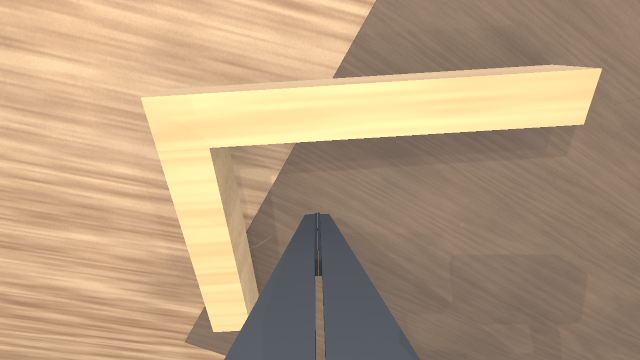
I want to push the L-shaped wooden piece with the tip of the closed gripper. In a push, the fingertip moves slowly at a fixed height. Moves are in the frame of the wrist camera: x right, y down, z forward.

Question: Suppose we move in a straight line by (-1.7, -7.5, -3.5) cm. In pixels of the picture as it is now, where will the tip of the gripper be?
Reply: (267, 19)

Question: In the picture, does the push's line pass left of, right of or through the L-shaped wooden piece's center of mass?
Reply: Through it

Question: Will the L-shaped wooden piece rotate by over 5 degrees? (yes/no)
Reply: no
